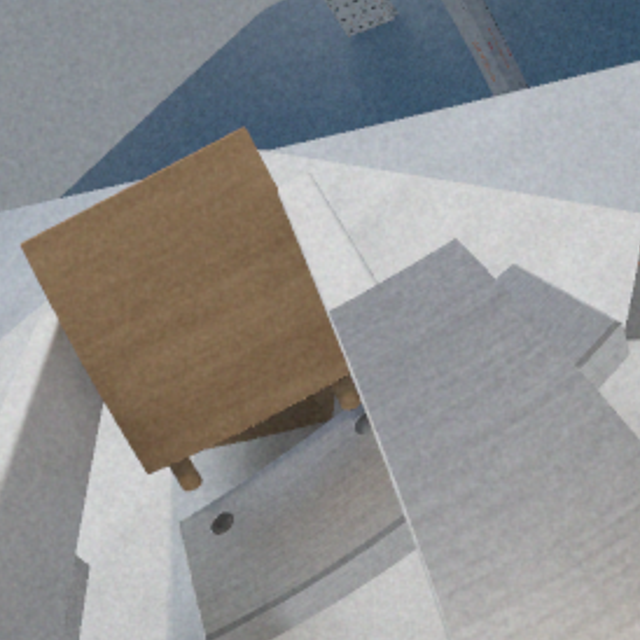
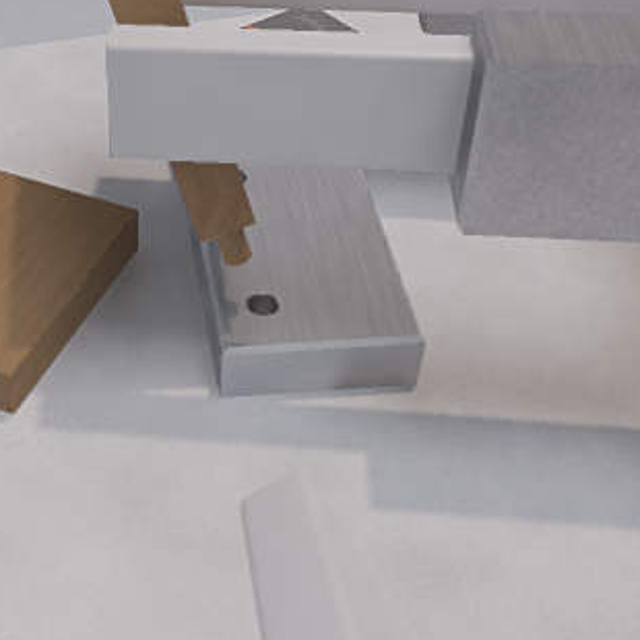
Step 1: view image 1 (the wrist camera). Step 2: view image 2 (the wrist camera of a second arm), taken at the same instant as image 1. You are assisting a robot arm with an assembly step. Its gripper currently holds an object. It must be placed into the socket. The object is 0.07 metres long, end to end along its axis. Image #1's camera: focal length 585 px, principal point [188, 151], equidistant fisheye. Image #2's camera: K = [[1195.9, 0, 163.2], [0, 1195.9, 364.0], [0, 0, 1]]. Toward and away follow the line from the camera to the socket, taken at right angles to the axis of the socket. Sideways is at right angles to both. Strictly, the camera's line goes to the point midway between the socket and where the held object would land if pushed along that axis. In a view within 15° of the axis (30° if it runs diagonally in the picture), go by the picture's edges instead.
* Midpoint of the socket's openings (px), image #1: [293, 475]
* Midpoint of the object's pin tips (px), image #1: [274, 448]
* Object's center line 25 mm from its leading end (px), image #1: [226, 362]
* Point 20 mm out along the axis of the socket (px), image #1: [247, 432]
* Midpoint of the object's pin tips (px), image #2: [224, 209]
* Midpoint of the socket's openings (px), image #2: [246, 236]
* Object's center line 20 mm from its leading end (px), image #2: [194, 124]
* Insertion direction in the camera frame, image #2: [-0.01, 0.71, 0.70]
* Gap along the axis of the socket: 7 mm
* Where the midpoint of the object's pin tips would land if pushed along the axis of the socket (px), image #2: [223, 236]
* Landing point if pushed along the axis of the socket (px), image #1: [289, 462]
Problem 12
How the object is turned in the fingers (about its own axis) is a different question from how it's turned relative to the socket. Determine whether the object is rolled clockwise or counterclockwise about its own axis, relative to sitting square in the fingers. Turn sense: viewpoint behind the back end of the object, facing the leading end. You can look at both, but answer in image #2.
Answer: Counterclockwise
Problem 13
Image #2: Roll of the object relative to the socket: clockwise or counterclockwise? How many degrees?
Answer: 1° counterclockwise
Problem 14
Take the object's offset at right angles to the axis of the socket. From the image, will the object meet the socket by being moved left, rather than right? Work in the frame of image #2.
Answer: No
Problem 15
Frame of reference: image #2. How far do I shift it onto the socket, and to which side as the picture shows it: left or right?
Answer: 5 mm to the right
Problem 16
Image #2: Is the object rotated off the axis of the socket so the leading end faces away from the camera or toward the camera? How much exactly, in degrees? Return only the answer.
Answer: 7° toward
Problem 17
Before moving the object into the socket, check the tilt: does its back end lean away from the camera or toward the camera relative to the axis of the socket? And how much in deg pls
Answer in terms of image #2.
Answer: 7° away
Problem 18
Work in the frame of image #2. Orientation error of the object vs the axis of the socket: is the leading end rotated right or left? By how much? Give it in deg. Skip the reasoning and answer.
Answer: 20° right
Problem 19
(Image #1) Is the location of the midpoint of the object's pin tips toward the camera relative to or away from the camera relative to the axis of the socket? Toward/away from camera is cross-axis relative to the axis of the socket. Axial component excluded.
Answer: Away
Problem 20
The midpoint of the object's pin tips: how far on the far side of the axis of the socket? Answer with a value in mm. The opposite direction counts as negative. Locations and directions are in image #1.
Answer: 5
